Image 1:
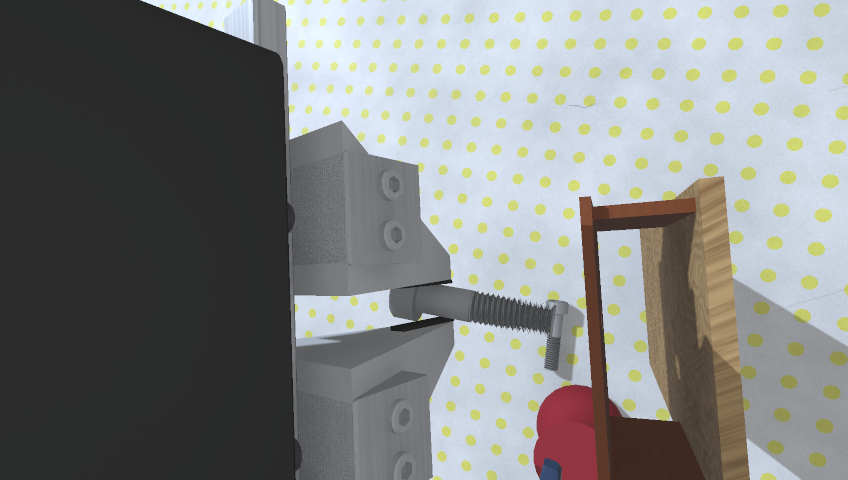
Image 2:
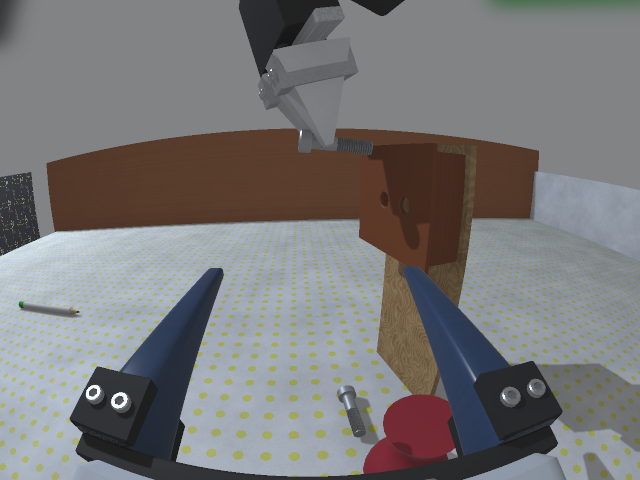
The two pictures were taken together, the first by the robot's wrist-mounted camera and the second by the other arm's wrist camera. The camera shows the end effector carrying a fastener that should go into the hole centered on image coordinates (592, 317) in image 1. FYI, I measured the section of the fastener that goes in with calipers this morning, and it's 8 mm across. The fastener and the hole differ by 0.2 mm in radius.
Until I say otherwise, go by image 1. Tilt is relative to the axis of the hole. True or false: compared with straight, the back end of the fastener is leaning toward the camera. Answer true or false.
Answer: true
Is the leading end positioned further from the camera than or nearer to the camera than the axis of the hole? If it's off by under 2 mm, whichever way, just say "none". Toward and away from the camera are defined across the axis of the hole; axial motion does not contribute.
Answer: nearer
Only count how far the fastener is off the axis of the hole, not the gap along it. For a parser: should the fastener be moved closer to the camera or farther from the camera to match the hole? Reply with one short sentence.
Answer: It should be moved farther from the camera.
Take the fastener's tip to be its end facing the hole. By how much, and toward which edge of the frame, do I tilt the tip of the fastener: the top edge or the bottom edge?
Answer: 11° toward the top edge
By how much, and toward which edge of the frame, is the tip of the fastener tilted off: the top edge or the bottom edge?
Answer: 11° toward the bottom edge
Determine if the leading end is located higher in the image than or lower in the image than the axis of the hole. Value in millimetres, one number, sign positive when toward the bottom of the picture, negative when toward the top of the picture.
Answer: 1.0
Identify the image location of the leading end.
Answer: (554, 321)
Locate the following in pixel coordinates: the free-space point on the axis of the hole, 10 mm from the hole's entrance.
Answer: (555, 317)
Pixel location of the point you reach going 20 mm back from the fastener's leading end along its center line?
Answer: (469, 305)
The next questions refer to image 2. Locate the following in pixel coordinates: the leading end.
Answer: (370, 148)
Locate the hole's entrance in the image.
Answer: (383, 199)
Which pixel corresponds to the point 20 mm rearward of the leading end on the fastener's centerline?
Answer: (334, 143)
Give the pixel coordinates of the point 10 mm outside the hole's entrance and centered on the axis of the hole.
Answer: (368, 200)
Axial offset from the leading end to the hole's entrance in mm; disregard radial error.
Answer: 7.3 mm
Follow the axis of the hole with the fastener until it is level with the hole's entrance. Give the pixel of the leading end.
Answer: (382, 149)
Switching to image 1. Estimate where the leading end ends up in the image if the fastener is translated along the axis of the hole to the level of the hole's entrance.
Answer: (587, 321)
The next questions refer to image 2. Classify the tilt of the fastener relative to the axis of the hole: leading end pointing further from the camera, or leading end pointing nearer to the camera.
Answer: nearer
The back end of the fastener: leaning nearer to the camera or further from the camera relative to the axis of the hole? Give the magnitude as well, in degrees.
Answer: 11 deg further
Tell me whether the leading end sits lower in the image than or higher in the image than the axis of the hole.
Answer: higher
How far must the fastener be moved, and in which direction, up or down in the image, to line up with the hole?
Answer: 28.5 mm down
